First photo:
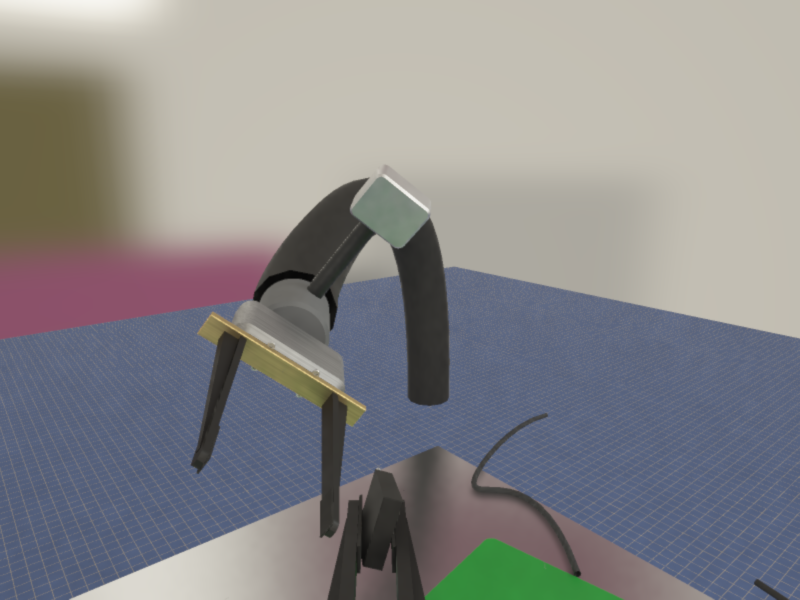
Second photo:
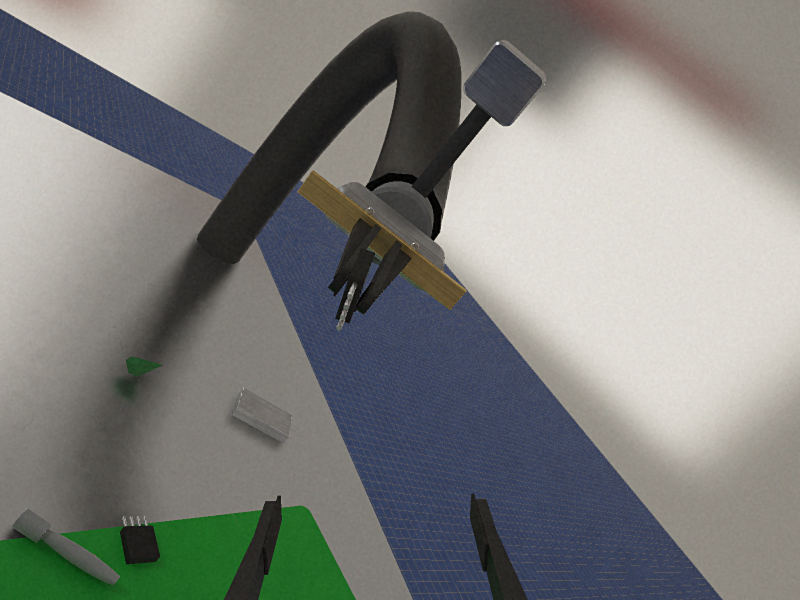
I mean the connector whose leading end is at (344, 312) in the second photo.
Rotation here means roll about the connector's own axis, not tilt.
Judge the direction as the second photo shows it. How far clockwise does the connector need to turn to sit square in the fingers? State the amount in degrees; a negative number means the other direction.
17
